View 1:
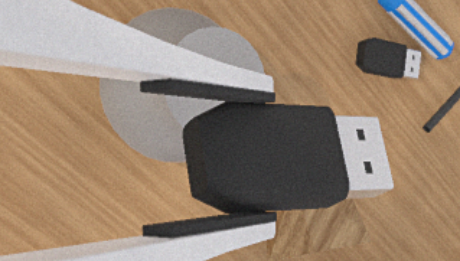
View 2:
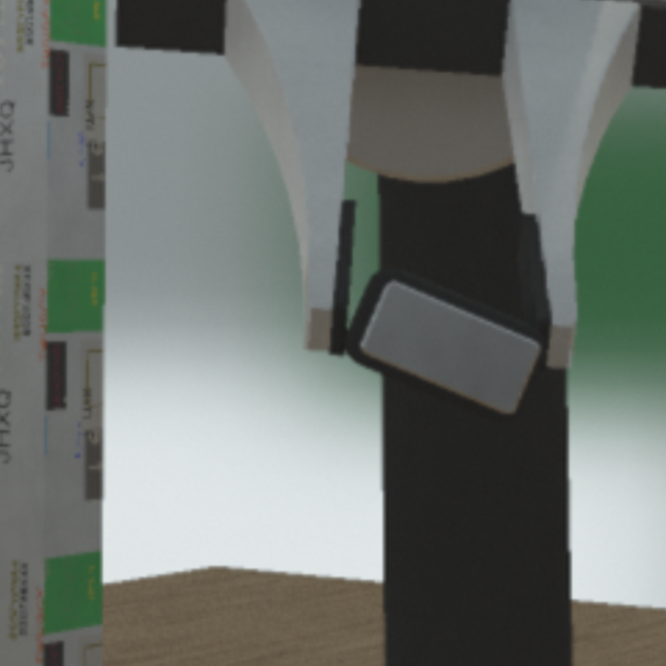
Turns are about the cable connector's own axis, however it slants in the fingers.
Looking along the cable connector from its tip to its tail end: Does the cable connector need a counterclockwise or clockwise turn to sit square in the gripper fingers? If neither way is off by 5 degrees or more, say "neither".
counterclockwise
